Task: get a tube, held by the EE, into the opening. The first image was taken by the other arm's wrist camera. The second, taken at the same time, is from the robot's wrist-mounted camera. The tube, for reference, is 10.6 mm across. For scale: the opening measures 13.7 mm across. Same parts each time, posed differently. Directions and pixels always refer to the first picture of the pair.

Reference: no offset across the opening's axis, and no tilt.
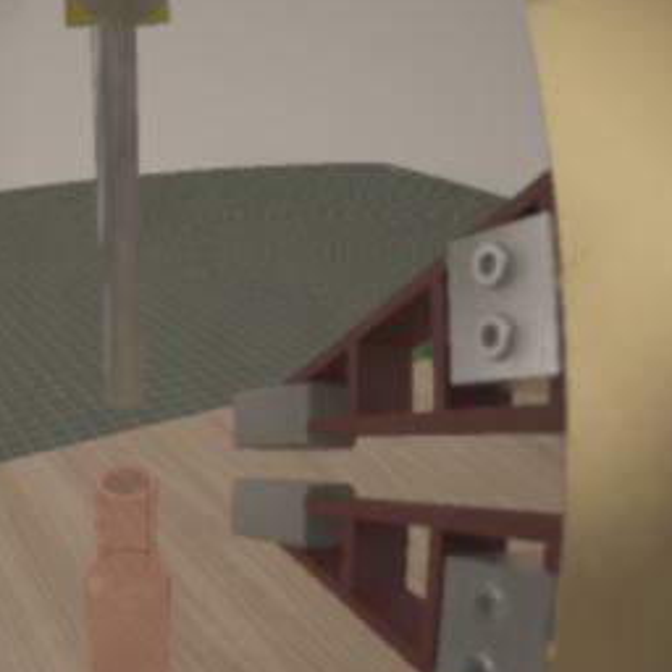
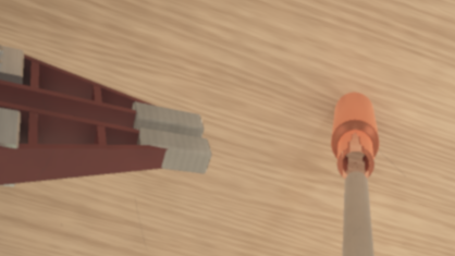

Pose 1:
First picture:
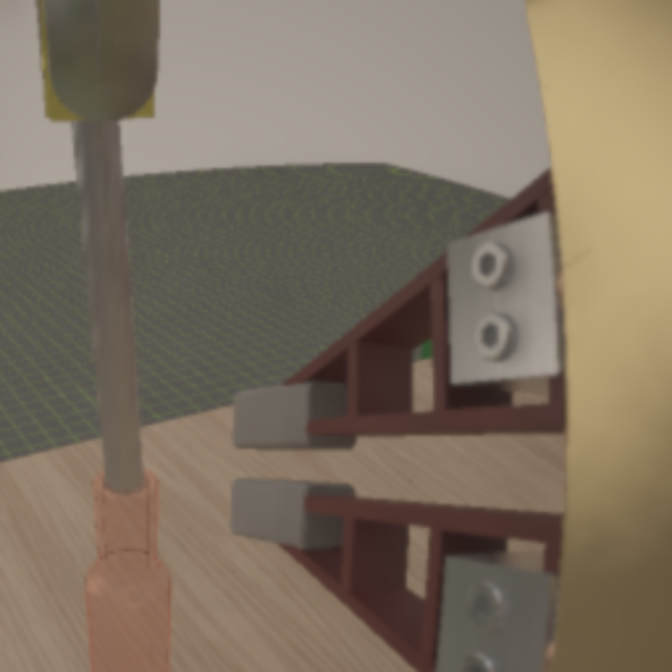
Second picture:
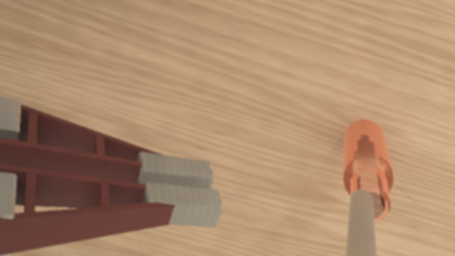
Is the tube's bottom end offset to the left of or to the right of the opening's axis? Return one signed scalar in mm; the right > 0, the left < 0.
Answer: -0.4

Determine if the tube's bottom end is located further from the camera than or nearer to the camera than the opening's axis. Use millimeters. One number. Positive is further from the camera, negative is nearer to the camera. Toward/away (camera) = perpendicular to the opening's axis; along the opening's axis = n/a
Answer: -6.8
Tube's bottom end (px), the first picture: [124, 478]
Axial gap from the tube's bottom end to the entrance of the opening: 5.2 mm
